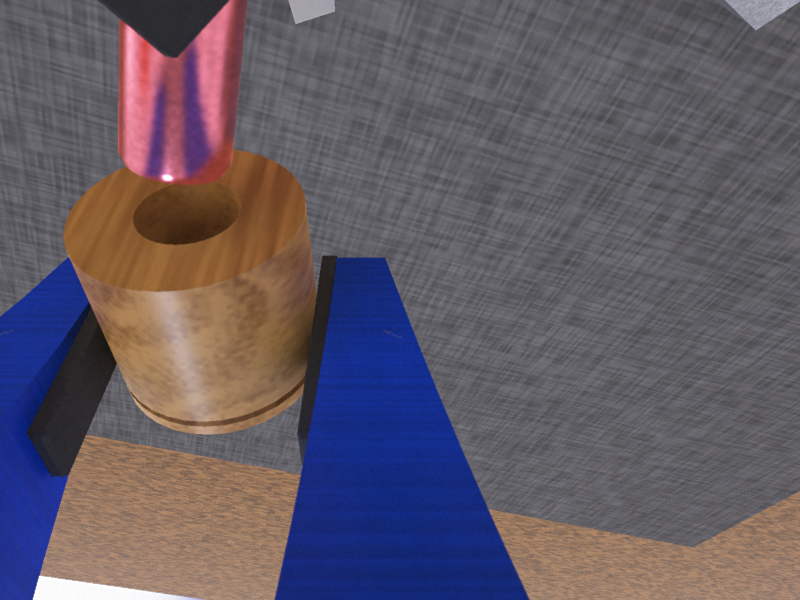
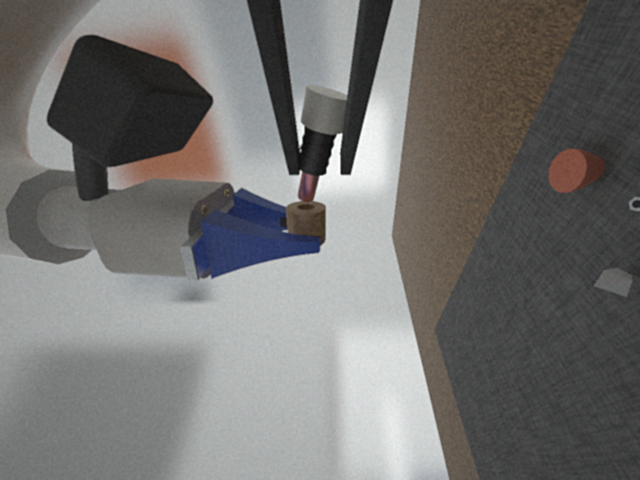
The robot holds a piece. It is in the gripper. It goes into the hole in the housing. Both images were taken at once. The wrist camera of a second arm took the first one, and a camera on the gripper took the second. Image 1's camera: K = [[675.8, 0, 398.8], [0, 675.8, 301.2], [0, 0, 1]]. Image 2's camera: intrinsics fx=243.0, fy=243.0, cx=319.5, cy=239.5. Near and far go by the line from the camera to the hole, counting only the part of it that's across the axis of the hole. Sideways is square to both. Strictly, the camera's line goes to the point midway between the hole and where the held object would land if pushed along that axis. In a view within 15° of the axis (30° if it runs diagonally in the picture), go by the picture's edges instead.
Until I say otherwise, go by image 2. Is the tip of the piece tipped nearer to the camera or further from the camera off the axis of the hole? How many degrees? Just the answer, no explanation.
further, 14°
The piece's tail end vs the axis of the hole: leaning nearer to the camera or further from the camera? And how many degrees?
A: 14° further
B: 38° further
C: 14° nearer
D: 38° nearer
C
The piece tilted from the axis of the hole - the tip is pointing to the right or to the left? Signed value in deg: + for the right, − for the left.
-13
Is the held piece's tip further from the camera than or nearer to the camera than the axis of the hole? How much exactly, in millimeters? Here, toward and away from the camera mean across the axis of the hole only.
nearer, 0.1 mm
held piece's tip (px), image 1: (175, 165)
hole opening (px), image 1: (187, 211)
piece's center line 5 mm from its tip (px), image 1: (178, 116)
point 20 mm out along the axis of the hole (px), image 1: (136, 22)
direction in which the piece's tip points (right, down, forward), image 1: [-0.21, 0.84, 0.49]
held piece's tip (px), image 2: (305, 197)
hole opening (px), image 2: (306, 206)
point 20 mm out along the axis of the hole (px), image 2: (305, 174)
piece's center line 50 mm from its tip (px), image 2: (325, 110)
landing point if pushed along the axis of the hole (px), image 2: (305, 206)
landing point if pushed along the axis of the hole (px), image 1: (188, 212)
